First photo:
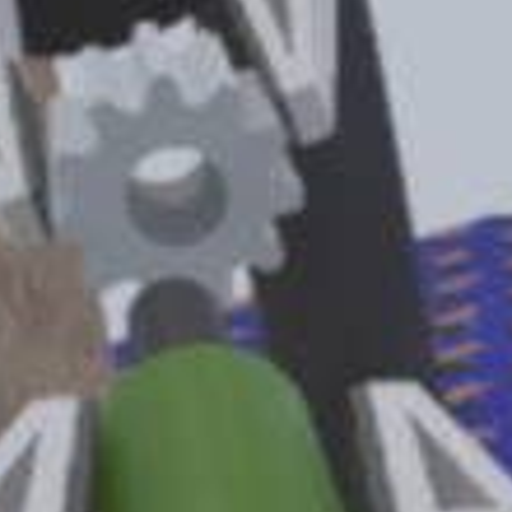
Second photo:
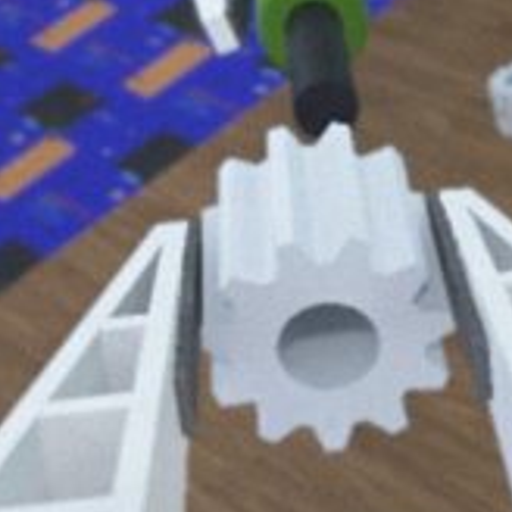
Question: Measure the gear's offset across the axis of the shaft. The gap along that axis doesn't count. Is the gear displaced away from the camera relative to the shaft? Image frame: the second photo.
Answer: No

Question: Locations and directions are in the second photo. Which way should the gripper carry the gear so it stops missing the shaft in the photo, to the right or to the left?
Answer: It should carry it to the right.

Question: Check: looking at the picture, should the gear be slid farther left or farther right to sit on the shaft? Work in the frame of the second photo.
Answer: Farther right

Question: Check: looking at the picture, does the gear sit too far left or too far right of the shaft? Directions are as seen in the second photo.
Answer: Too far left
